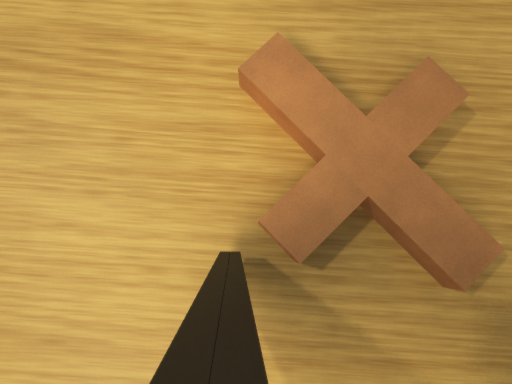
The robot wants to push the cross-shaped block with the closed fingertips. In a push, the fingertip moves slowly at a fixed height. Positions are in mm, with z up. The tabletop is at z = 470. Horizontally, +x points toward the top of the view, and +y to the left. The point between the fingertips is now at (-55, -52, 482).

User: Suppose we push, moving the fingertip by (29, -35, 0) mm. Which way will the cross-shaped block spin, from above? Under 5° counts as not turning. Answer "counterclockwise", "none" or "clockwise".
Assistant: none

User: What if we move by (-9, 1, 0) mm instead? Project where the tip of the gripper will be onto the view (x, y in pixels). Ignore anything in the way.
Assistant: (227, 286)

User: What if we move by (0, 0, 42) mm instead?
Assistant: (223, 270)
